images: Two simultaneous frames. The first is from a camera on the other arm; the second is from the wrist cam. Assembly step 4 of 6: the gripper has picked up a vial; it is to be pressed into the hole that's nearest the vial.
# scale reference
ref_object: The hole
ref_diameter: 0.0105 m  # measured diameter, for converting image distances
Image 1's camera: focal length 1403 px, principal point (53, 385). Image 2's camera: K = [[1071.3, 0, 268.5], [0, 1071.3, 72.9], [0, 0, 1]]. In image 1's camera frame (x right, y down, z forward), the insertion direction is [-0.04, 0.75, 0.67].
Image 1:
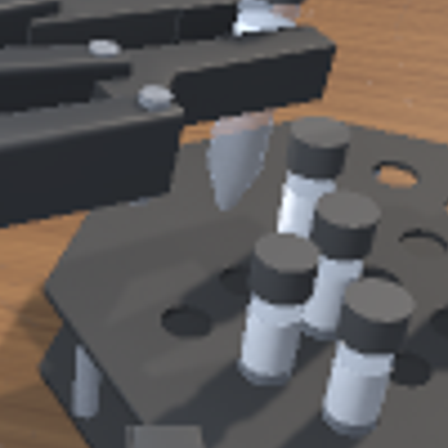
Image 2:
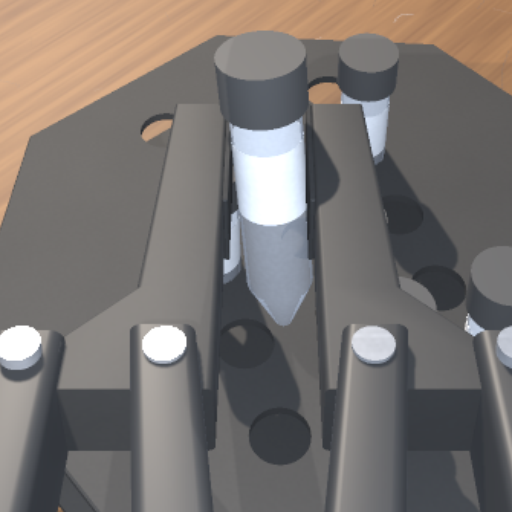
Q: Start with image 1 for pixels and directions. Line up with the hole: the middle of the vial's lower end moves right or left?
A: Left
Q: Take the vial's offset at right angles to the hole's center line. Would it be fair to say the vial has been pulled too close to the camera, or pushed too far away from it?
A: pushed
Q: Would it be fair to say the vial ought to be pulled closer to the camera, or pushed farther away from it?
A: pulled
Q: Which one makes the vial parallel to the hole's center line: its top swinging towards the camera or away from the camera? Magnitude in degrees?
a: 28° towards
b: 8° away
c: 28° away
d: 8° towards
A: d
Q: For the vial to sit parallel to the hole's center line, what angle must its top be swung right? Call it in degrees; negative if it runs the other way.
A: -4
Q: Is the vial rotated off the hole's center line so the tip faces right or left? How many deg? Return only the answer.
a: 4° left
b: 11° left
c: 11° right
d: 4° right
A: a
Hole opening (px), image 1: (187, 322)
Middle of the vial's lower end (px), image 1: (224, 207)
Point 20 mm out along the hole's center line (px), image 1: (198, 239)
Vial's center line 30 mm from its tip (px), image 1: (258, 54)
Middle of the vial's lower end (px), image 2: (283, 319)
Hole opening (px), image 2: (280, 435)
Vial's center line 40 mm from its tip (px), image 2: (264, 109)
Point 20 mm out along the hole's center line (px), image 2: (280, 368)
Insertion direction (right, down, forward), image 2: [0.00, 0.75, 0.67]
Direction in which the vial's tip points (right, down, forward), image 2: [0.07, 0.83, 0.55]
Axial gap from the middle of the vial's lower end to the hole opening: 26.2 mm
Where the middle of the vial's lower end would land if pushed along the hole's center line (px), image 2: (282, 410)
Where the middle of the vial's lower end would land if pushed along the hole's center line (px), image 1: (208, 317)
